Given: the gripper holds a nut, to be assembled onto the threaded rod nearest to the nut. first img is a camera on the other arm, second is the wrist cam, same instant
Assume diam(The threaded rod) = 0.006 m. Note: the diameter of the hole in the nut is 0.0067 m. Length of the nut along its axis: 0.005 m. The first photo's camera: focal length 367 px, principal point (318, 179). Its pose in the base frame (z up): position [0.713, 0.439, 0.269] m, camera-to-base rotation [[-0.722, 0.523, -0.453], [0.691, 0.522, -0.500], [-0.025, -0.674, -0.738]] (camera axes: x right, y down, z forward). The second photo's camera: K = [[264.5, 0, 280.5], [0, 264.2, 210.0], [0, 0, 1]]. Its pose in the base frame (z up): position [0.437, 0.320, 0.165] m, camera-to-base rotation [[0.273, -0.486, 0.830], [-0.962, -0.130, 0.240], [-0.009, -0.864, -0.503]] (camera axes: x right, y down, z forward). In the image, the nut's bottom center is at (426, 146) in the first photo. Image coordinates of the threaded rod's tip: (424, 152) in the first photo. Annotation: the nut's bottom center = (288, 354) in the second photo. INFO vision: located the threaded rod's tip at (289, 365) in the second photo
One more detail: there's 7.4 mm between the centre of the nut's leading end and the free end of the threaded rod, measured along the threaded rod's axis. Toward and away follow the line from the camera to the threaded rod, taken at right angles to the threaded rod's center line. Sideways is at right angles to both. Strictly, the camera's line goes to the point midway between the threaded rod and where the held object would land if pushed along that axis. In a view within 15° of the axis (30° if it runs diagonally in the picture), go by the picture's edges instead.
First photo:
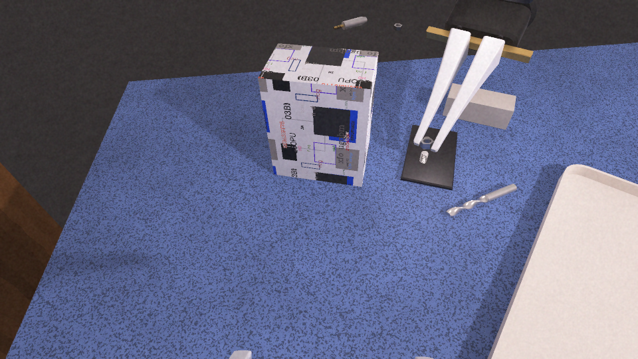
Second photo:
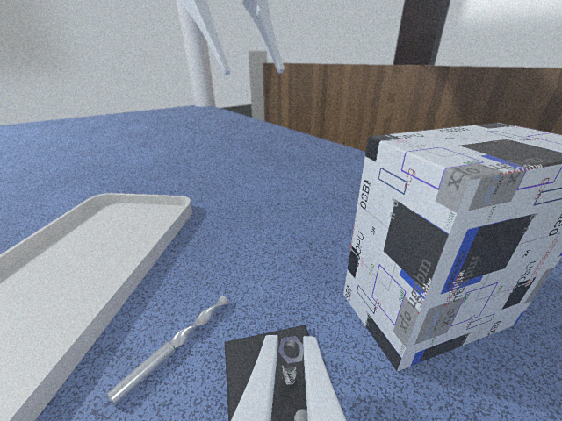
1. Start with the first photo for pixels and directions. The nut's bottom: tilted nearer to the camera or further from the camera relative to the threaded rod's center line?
nearer
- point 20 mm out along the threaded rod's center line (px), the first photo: (429, 134)
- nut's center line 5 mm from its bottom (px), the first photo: (427, 141)
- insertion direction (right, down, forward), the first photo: [0.02, 0.67, 0.74]
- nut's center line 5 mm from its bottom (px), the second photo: (291, 349)
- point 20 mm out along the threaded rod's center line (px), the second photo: (289, 335)
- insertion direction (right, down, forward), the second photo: [0.01, 0.86, 0.50]
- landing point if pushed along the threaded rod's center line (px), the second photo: (288, 365)
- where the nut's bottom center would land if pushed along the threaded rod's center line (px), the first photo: (425, 153)
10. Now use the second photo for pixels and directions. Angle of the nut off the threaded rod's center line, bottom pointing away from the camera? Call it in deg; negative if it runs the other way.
+8
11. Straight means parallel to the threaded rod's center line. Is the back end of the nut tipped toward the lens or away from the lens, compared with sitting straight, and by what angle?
Toward the lens, 8°
